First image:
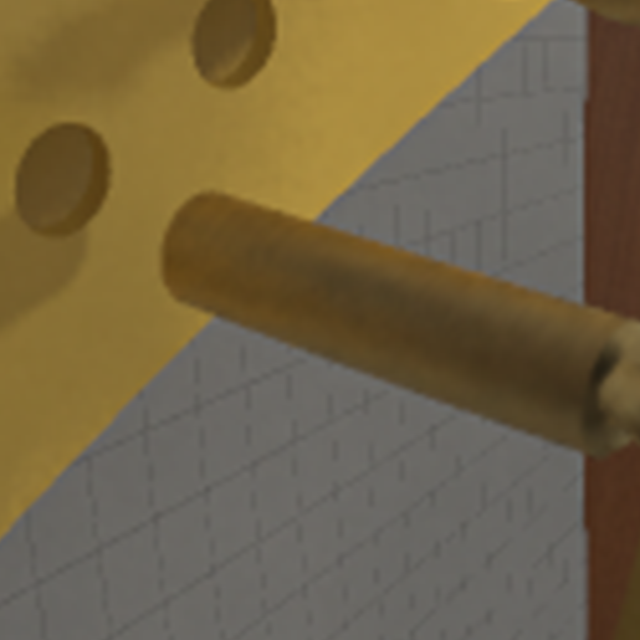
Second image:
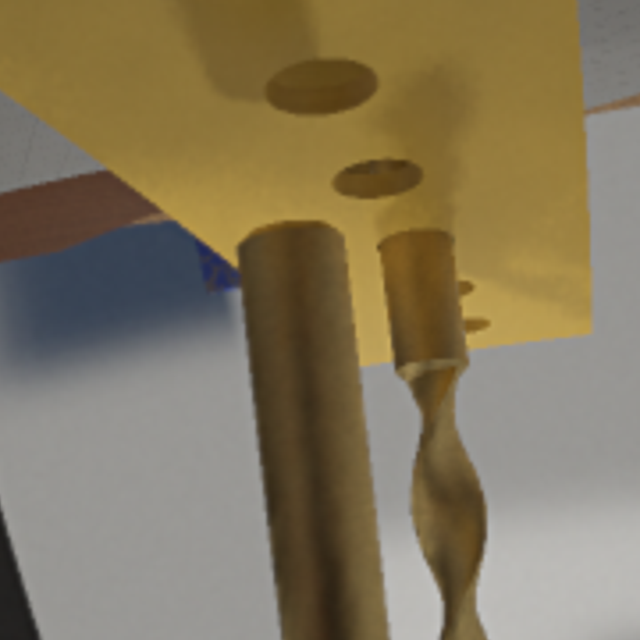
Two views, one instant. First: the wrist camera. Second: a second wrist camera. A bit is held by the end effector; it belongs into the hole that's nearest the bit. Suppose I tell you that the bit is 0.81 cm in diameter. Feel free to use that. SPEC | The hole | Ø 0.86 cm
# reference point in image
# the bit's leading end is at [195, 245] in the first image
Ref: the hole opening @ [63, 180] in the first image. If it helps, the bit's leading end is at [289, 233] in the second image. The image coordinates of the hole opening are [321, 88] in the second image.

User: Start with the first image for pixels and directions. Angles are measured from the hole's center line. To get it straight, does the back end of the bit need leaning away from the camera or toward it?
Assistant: Toward the camera

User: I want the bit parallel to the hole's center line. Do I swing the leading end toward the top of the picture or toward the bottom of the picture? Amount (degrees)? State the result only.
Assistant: 4 degrees up

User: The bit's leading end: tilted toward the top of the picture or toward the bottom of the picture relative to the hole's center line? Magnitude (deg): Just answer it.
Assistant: 4 degrees down

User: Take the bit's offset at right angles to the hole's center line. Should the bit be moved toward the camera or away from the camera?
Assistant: toward the camera

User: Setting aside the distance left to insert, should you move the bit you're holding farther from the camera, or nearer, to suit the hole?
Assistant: Nearer

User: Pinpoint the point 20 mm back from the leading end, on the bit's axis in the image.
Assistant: [418, 323]

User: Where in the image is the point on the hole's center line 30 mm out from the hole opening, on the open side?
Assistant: [341, 315]

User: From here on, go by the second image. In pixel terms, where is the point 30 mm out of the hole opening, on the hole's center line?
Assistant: [366, 470]

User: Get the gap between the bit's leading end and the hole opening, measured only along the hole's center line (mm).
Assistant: 10.6

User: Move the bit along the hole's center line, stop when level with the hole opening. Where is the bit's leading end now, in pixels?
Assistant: [277, 115]

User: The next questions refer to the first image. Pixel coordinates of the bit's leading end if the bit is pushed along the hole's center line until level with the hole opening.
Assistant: [111, 204]
